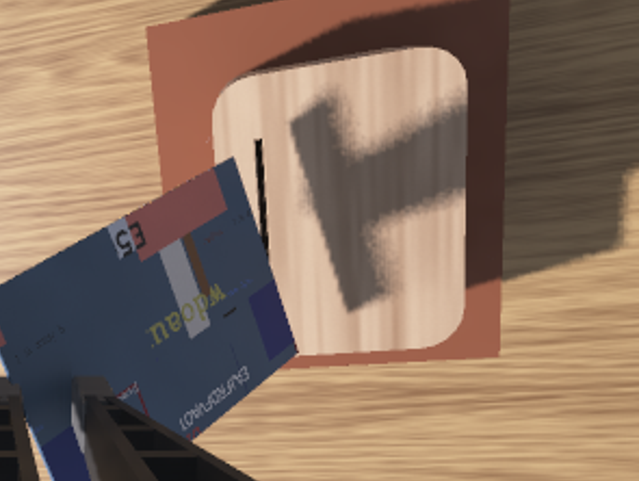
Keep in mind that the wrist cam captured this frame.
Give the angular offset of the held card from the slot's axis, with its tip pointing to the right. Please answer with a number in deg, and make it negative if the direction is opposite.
32
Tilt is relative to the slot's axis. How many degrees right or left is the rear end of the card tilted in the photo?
32° left.
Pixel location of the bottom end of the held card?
(266, 257)
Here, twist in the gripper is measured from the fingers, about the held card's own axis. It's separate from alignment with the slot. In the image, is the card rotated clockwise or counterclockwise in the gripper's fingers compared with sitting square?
counterclockwise
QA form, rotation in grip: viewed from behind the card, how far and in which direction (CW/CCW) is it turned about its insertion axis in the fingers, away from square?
35° CCW
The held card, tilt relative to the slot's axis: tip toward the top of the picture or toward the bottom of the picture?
up
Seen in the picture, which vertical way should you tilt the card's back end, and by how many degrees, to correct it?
Up, 13°
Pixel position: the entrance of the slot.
(265, 241)
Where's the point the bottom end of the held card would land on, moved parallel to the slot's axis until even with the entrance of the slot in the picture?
(264, 241)
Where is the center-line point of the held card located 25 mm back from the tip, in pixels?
(208, 297)
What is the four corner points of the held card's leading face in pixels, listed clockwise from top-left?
(233, 162), (236, 161), (297, 347), (294, 347)
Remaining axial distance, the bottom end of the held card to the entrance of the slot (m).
Hard to tell when looking along the axis: roughly 0.0070 to 0.0310 m. A look from the side would settle it.
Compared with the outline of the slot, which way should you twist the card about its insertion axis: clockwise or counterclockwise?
Twist it clockwise.
